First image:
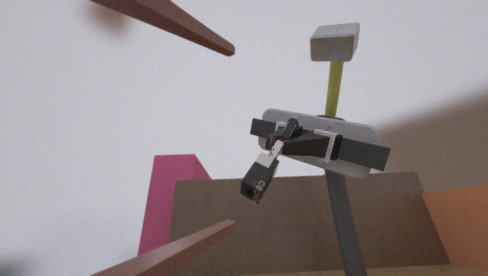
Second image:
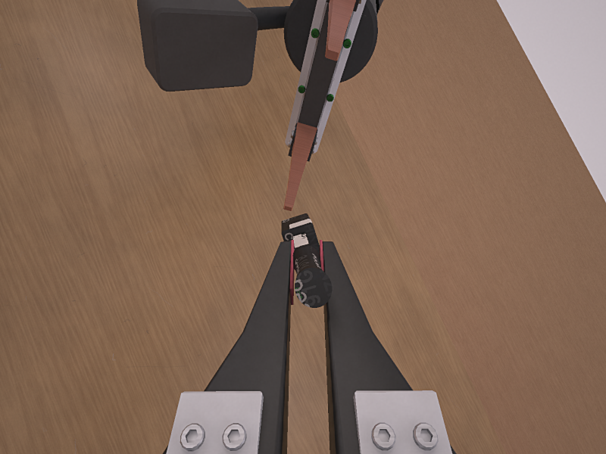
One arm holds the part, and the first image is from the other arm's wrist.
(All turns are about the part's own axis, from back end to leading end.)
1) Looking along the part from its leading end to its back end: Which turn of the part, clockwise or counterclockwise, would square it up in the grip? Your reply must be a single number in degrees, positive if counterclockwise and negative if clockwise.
16.9
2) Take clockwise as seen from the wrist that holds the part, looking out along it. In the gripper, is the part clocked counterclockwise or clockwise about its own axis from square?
Counterclockwise
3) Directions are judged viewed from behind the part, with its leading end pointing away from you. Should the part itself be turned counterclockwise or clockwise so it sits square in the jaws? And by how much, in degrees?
Clockwise, 16.9 deg
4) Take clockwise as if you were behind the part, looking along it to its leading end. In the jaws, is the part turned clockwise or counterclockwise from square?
Counterclockwise
